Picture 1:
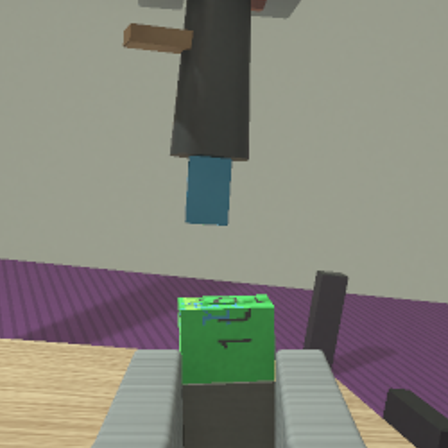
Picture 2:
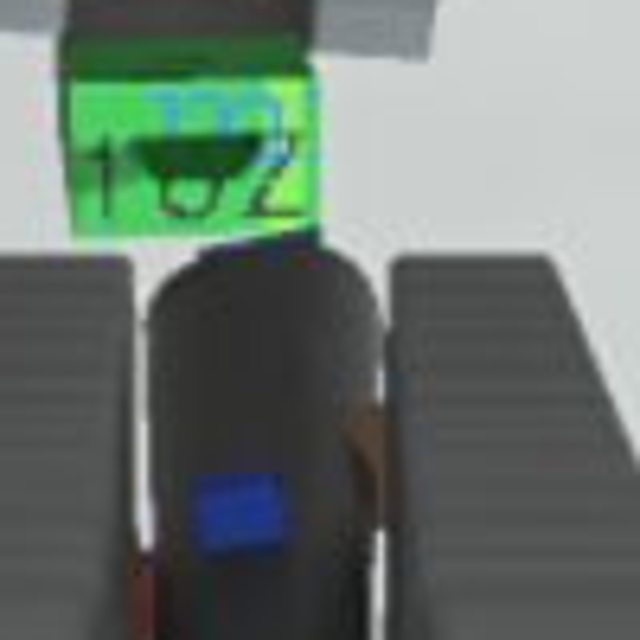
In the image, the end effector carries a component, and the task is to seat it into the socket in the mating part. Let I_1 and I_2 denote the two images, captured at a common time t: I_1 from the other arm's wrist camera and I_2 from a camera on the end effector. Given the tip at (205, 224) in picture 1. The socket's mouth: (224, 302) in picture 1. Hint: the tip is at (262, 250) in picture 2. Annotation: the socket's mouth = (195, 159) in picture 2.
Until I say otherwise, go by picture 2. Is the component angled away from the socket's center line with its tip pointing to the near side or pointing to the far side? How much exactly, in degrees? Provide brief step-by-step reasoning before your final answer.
Tip at (262, 250)
30 mm back along its center line: (263, 582)
If it were straight, that would be at (339, 477)
The difference has a component of 80.3 px to the far side
At about 26.48 px/mm, that's 80.3 / 26.48 = 3.0 mm
Its rear end leans asin(3.0 / 30) = 6° that way, so its tip points to the near side
So: 6° to the near side
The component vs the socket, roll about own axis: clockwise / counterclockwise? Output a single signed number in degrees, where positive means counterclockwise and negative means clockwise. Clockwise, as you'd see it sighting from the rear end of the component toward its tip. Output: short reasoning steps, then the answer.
Across its tip, its midline runs from (201, 261) to (323, 238)
Matched to the socket, that would run from (200, 250) to (324, 250)
So it's rolled about 12° counterclockwise
So: 12
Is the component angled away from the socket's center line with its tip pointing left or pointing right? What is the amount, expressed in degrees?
7° right
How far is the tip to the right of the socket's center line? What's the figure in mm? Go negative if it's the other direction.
1.6
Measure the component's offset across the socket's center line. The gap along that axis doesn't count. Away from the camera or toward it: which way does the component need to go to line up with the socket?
toward
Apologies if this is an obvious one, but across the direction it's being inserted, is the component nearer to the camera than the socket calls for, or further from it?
further
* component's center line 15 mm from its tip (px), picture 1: (212, 107)
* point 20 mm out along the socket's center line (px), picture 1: (222, 145)
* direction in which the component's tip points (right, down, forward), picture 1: [-0.06, 1.00, 0.04]
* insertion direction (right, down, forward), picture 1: [0.02, 0.98, 0.18]
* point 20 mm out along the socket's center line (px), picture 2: (230, 277)
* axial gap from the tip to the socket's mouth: 9.9 mm
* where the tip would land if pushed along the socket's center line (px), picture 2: (243, 193)
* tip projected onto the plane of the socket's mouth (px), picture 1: (206, 300)
